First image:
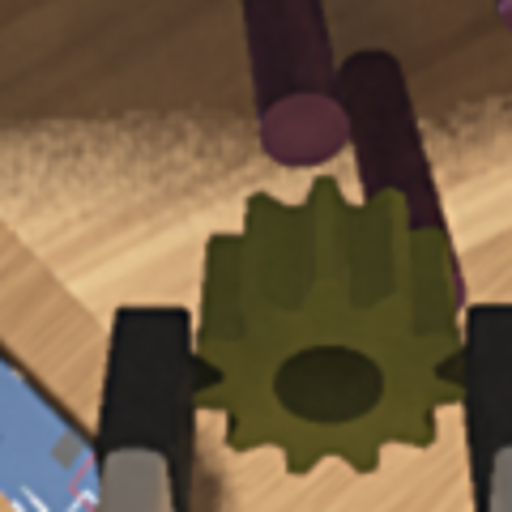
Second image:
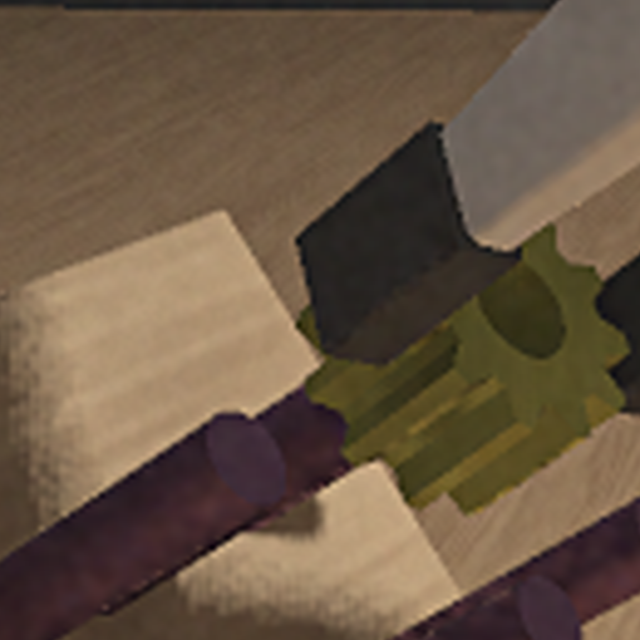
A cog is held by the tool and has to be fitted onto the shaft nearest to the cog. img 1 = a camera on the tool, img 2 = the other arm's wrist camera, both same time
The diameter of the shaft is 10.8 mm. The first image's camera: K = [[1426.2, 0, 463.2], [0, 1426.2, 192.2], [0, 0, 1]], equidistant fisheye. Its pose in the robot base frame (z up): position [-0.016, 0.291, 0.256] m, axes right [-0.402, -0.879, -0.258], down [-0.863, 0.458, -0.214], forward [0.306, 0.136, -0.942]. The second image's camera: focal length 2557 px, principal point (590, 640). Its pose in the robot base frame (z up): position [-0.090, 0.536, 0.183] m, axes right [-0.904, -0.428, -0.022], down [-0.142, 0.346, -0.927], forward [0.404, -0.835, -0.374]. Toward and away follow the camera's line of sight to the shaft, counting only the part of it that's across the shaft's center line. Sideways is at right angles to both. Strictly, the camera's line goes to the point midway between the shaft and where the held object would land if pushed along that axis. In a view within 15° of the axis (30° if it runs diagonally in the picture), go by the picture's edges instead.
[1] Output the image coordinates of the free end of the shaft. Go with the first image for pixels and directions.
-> (304, 131)
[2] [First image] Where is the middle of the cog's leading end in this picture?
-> (327, 278)
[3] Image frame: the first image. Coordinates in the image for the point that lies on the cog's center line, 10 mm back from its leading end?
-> (328, 341)
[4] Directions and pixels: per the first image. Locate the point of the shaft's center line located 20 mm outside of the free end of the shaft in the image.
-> (323, 237)
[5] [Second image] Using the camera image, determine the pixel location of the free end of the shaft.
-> (247, 457)
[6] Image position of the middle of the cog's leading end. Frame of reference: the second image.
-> (410, 389)
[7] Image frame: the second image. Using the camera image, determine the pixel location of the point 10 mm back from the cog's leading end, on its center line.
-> (476, 339)
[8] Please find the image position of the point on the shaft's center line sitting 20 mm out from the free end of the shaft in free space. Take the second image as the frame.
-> (383, 368)
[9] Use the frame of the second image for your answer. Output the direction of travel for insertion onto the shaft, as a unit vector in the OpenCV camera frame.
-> [-0.74, 0.40, 0.54]
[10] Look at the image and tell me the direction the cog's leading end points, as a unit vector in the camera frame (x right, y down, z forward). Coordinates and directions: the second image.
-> [-0.66, 0.41, 0.63]
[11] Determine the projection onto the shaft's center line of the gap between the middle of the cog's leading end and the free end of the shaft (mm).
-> 22.5
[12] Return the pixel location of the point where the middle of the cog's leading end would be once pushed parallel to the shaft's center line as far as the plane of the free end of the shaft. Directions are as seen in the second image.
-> (255, 489)
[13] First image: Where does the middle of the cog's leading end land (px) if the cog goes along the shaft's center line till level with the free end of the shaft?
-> (305, 156)
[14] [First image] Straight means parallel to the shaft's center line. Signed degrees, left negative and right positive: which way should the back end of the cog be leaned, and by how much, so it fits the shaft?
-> +6°
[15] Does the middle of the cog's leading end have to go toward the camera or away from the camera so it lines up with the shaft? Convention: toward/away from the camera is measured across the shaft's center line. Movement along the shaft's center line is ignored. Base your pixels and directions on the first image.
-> toward
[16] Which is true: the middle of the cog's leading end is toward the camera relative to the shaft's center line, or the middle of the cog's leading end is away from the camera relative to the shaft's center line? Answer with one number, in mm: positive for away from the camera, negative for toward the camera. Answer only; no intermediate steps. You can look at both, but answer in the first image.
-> 3.6
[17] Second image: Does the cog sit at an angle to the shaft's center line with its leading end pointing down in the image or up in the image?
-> down
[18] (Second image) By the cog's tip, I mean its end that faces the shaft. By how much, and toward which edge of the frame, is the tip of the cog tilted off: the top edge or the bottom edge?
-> 4° toward the bottom edge
